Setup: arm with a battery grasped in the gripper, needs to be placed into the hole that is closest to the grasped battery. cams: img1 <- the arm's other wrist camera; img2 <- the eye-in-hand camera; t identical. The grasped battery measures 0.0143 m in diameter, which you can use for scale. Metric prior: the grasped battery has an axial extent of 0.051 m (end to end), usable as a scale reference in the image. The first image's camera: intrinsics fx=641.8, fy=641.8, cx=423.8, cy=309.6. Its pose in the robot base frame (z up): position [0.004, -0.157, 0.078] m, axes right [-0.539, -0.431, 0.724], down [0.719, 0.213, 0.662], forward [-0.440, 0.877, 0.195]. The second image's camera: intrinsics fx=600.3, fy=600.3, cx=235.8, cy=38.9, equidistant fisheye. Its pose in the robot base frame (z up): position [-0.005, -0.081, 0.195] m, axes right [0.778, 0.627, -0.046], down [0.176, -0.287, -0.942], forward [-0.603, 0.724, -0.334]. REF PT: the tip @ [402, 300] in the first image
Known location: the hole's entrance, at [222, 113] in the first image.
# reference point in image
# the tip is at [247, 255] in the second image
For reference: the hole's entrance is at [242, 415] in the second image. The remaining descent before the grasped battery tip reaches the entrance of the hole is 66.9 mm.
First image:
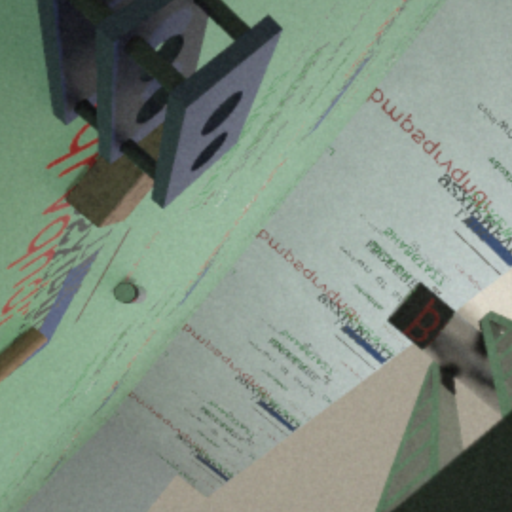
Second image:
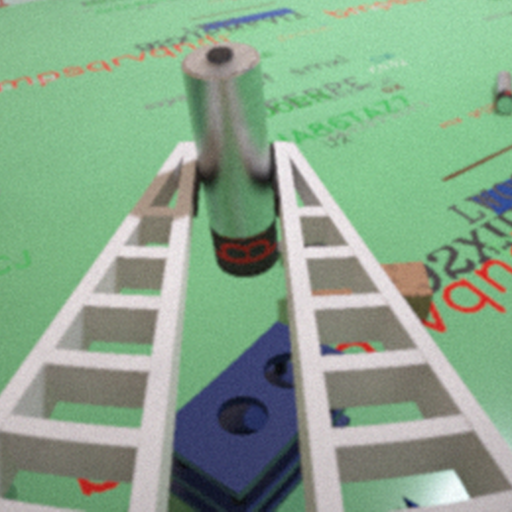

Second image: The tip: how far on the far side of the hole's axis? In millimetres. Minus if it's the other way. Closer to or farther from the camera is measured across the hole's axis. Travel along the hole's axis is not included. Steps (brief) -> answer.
The second image: tip at [247, 255], hole at [242, 415]
The first image: tip at [402, 300], hole at [222, 113]
Let g be the gap along the axis, d the offset away from the second image's camera, and s the offset to the right in the second image
s ≈ 3.6 mm
In the second image it looks 35.8 mm out along the axis: 0.57 g + 0.82 d - 0.01 s = 35.8
In the first image it looks 64.9 mm out along the axis: 0.98 g + 0.21 d + 0.05 s = 64.9
Solving: g = 66.6 mm, d = -2.6 mm
Answer: -2.6
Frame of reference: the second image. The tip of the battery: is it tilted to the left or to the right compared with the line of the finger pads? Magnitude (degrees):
6° right
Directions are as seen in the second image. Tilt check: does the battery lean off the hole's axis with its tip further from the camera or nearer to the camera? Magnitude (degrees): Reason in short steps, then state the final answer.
If it were straight, the battery would be seen about 50° from end-on
It's seen about 44° from end-on
Its back end leans 50 - 44 = 6° nearer to the camera, so its tip points further from the camera
Answer: 6° further
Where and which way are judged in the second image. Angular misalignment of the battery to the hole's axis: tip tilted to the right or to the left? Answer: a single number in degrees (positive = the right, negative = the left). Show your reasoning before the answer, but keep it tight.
Tip at [247, 255]
50 mm back along its center line: [220, 58]
If it were straight, that would be at [237, 46]
The difference has a component of 17.7 px to the left
At about 5.49 px/mm, that's 17.7 / 5.49 = 3.2 mm
Its back end leans asin(3.2 / 50) = 4° that way, so its tip points to the right
Answer: 4
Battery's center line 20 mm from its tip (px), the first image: [458, 347]
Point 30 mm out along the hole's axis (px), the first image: [311, 195]
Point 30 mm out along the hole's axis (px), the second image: [238, 353]
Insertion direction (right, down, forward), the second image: [0.05, 0.94, 0.33]
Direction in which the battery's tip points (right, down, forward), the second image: [0.11, 0.90, 0.42]
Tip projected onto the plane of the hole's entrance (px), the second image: [255, 421]
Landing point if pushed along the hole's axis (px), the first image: [209, 124]
